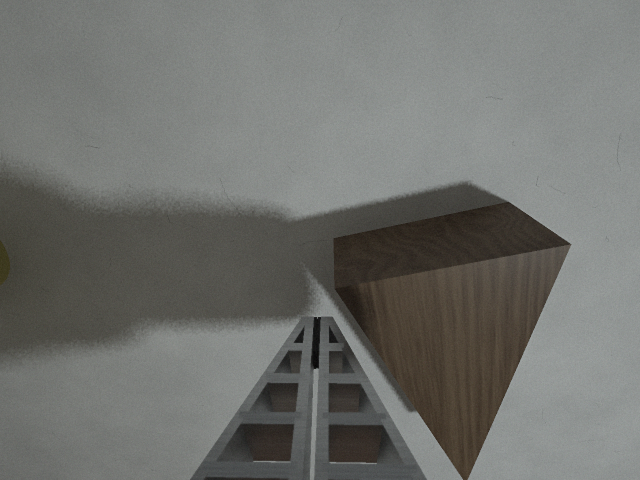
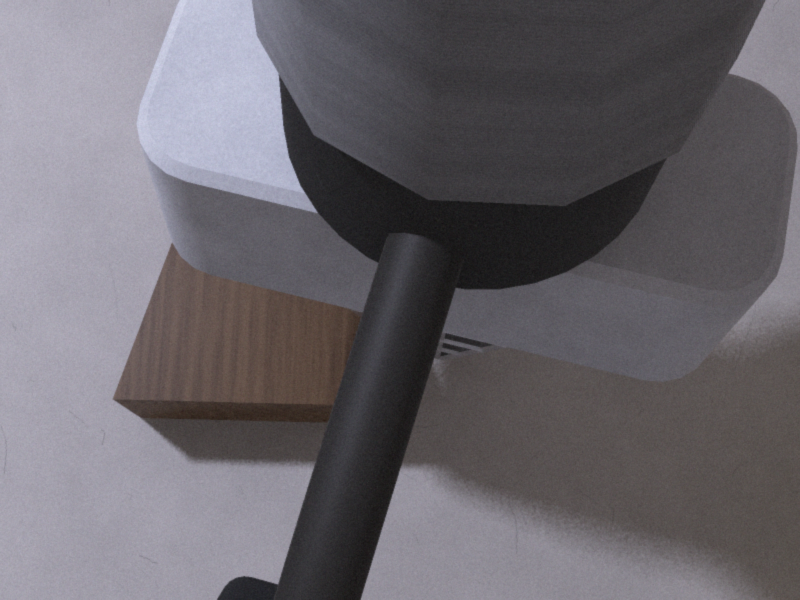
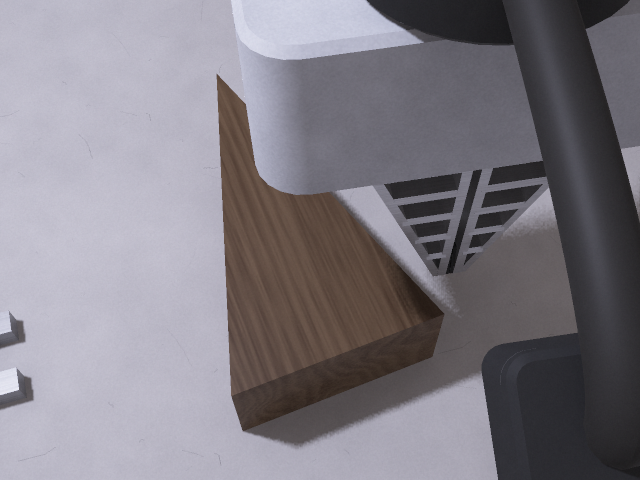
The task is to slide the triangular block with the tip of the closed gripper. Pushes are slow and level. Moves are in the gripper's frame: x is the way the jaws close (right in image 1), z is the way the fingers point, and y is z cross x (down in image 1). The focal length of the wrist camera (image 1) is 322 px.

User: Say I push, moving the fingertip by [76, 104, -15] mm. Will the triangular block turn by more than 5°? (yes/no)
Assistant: no
